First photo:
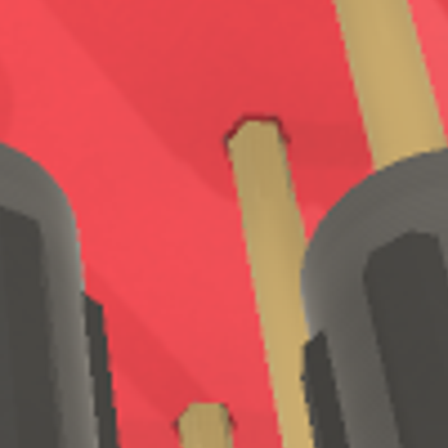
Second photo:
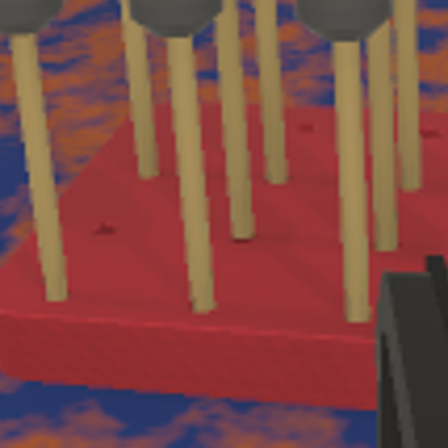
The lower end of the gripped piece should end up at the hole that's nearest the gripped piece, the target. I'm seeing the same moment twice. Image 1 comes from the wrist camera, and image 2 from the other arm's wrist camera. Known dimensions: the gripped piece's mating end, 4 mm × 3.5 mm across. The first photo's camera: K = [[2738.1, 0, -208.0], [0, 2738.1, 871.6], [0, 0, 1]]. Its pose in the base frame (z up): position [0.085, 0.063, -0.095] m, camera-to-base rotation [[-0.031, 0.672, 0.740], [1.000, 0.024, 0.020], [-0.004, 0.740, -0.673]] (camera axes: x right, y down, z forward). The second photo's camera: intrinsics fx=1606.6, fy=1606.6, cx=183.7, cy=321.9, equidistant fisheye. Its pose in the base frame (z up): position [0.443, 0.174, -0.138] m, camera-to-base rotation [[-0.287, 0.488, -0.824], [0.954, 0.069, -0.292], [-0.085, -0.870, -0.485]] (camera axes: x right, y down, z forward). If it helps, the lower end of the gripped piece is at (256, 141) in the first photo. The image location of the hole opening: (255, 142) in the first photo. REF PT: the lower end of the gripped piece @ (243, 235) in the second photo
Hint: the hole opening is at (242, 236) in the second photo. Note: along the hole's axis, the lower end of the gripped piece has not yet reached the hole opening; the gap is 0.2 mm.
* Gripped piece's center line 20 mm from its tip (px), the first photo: (289, 309)
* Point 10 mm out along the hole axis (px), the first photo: (271, 223)
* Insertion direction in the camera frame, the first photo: [0.00, -0.74, 0.67]
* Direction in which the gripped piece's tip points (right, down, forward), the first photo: [0.00, -0.74, 0.67]
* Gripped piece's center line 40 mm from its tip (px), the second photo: (226, 25)
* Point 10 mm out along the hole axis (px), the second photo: (239, 186)
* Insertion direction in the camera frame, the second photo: [0.09, 0.87, 0.49]
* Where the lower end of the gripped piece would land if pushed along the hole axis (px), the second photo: (243, 236)
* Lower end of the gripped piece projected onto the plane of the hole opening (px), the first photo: (255, 140)

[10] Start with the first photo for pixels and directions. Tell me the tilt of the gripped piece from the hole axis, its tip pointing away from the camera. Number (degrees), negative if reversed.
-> 0

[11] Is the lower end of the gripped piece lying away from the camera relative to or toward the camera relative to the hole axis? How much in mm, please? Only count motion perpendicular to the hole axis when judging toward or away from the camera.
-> Toward, 0.2 mm

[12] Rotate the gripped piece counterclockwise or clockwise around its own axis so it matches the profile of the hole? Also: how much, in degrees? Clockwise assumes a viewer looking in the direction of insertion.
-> 0°

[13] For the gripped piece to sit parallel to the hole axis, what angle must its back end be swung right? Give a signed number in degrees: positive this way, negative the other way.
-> 0
